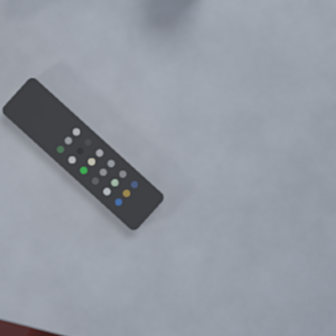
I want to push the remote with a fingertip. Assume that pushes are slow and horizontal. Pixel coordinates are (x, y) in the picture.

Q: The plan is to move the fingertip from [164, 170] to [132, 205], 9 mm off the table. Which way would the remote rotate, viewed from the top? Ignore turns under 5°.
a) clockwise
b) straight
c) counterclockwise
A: a
